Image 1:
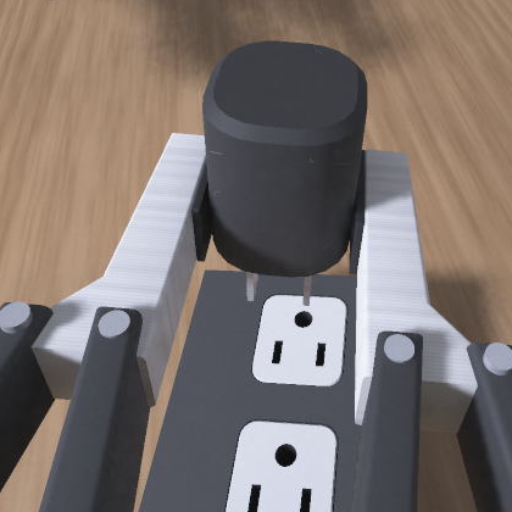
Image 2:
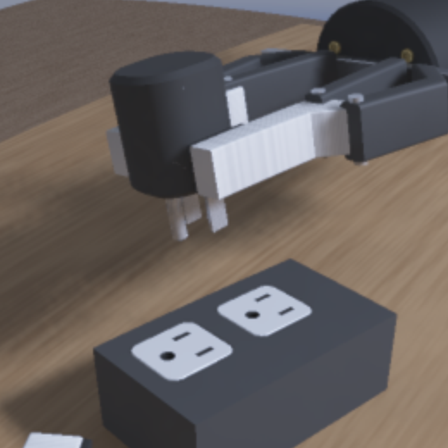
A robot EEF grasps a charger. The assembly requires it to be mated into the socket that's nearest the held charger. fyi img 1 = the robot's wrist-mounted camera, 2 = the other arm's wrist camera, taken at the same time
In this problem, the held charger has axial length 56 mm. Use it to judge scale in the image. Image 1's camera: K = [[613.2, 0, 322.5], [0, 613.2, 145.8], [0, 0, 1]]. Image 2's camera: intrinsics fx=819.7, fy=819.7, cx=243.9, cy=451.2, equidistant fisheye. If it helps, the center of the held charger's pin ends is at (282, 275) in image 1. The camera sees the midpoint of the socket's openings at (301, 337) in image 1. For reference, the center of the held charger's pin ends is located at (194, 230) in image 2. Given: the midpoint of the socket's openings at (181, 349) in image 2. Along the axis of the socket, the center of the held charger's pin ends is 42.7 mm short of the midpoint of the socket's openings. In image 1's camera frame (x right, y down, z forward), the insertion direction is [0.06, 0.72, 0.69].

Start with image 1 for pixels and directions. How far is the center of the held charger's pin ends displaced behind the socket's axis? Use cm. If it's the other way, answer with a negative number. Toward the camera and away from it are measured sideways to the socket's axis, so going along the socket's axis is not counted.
-0.7
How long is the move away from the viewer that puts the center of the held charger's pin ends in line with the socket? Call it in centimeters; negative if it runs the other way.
0.7
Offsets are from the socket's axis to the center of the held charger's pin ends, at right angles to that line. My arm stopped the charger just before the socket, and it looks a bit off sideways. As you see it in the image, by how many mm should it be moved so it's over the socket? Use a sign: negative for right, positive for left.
-2 mm
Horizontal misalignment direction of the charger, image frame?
left
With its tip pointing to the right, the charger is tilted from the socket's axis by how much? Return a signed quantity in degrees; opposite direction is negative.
-8
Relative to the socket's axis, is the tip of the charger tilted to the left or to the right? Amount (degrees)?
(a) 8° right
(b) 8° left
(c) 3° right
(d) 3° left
b
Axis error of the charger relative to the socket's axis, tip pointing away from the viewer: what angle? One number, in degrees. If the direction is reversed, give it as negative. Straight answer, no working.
-2
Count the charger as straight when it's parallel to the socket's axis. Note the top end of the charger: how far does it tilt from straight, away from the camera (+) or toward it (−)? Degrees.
2°
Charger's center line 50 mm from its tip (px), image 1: (287, 106)
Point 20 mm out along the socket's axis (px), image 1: (294, 300)
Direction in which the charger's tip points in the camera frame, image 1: [-0.06, 0.77, 0.64]
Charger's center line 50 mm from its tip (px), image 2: (167, 81)
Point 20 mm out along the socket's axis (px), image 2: (178, 299)
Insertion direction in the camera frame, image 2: [-0.01, 0.74, 0.67]
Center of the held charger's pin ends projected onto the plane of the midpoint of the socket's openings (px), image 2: (197, 340)
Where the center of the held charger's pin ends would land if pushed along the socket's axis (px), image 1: (298, 361)
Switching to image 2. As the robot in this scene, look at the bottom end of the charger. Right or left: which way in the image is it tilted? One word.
right
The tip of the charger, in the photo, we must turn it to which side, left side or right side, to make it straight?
left
